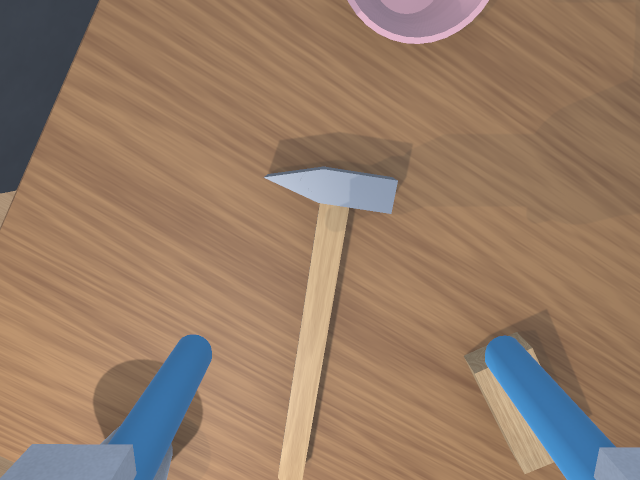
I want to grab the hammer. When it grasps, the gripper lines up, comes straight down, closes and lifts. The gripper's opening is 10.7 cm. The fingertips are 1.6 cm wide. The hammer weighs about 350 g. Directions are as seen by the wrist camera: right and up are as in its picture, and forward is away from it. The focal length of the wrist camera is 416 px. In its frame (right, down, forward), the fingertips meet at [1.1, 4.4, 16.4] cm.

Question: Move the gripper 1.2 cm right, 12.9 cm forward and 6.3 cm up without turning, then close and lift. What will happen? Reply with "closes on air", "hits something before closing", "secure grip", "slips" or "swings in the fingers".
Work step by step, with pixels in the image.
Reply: Open fingertips: [276, 212] and [428, 213]
Their height above the table: 1.9 cm
Way in: clear.
The fingers overlap it by 0.4 cm from their tips.
They meet a corner or a slope.
That's too steep for friction to hold.
Answer: slips
